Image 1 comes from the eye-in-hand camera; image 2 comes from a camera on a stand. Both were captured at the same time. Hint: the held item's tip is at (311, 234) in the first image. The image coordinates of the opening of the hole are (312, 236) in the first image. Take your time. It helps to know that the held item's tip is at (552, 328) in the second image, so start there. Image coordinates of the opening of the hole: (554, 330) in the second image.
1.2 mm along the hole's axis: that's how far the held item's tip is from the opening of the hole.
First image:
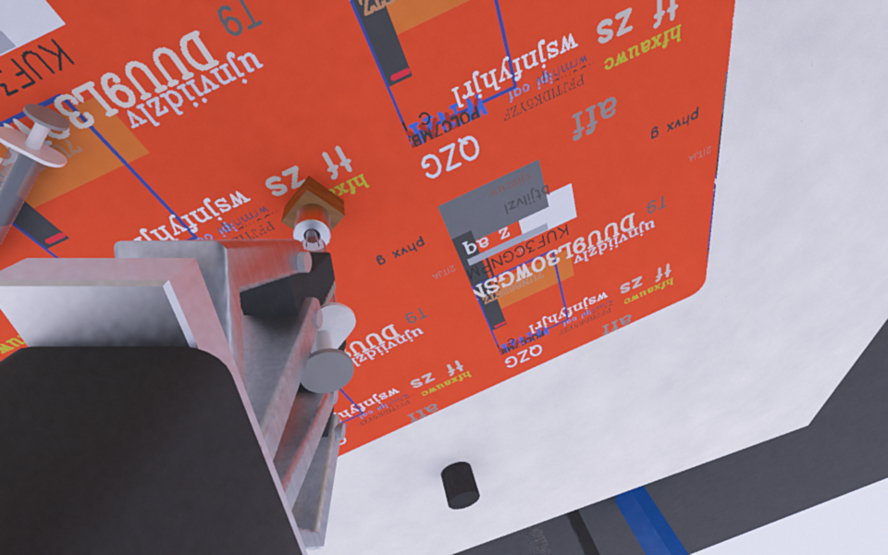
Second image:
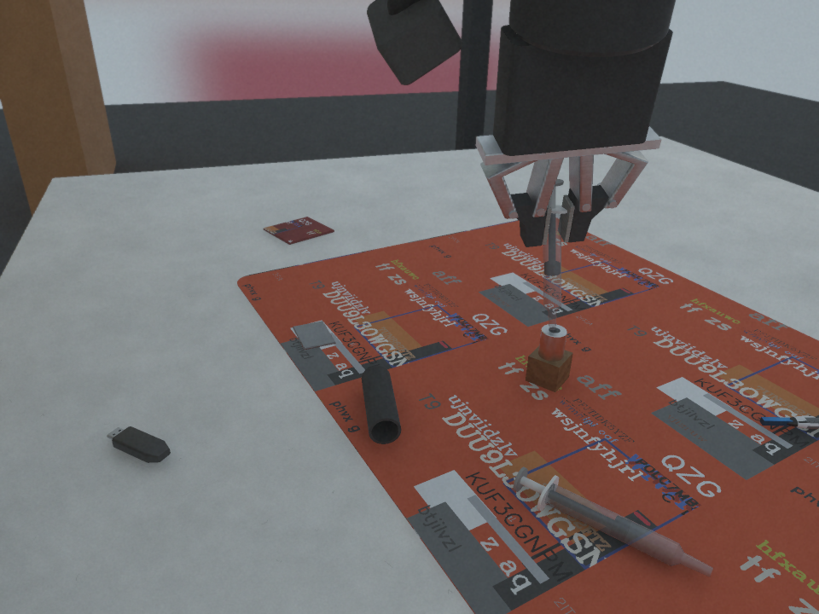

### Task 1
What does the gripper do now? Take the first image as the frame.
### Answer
Swing the held item's tail end 4 deg to the left and 7 deg away from the viewer, pivoting on its tip. Shift the held item 1.4 mm away from the viewer. Then push it straight in.
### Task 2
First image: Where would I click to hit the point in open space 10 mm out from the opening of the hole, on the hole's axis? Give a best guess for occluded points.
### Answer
(311, 247)
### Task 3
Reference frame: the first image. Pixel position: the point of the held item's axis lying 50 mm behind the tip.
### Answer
(317, 289)
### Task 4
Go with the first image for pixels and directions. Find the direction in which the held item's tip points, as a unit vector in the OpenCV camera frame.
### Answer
[-0.33, -0.46, 0.82]
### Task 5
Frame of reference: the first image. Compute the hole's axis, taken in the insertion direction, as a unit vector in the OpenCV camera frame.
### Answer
[-0.24, -0.56, 0.79]
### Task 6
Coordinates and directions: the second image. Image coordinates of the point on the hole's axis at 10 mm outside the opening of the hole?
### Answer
(556, 315)
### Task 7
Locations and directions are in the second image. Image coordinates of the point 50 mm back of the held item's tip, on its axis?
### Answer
(552, 251)
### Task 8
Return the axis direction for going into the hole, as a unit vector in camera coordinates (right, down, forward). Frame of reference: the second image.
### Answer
[-0.02, 0.89, 0.46]
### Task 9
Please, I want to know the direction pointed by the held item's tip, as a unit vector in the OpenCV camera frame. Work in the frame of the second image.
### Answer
[0.09, 0.92, 0.39]
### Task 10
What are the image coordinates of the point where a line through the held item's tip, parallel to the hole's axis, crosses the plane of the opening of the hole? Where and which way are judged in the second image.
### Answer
(552, 330)
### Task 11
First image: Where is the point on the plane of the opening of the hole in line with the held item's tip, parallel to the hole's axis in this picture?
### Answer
(311, 233)
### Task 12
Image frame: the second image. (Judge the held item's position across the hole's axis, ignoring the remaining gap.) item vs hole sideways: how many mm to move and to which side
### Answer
1.3 mm, right
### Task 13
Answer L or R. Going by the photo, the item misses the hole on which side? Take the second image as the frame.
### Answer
L
